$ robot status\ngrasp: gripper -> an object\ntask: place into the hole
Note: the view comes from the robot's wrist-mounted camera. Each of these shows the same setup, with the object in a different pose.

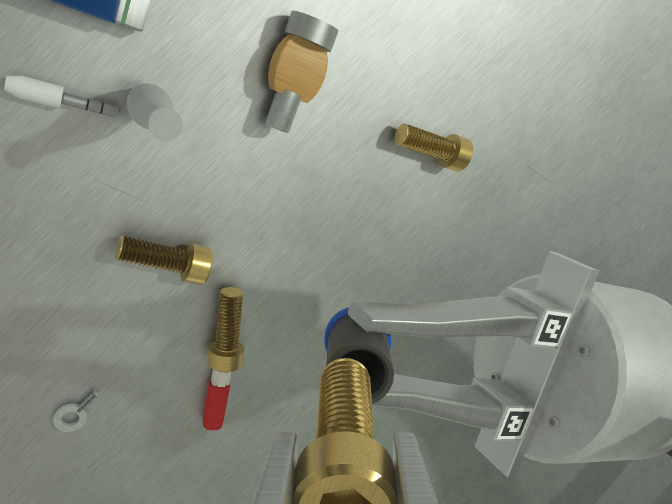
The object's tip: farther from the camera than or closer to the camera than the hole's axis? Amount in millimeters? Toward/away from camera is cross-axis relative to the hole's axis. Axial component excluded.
Closer, 3.1 mm

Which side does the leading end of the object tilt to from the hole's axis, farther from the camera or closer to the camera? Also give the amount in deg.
Closer, 8.3 deg
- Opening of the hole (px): (359, 375)
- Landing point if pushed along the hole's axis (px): (345, 367)
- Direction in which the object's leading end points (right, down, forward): [0.02, -0.35, 0.93]

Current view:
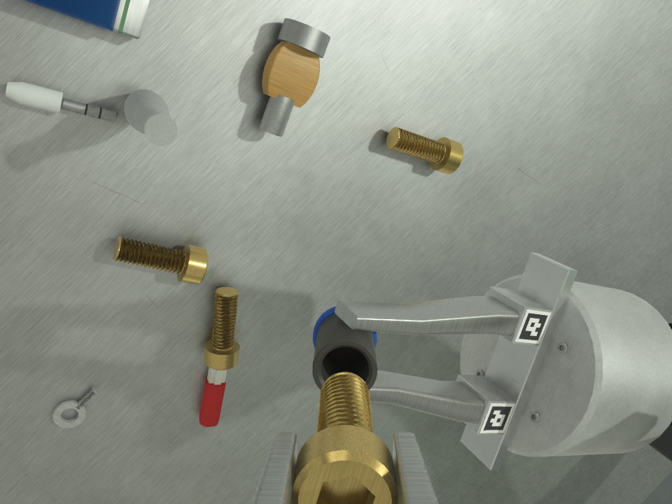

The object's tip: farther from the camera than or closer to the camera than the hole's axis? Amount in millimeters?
0.0 mm

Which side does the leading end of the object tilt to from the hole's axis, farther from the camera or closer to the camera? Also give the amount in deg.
0.0 deg
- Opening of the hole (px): (344, 370)
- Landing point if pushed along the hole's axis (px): (344, 370)
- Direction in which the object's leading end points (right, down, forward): [0.01, -0.22, 0.98]

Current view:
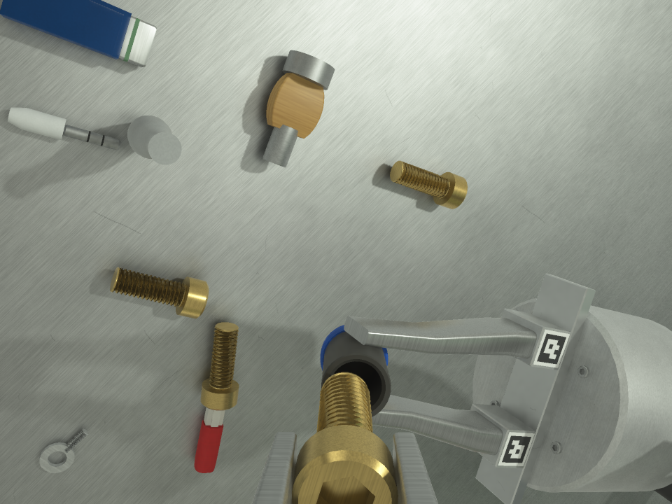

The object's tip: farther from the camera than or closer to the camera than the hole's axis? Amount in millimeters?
Farther, 0.5 mm

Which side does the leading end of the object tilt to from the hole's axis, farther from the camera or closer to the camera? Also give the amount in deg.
Closer, 5.7 deg
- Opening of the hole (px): (356, 387)
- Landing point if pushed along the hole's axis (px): (344, 389)
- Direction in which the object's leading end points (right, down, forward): [0.01, -0.22, 0.98]
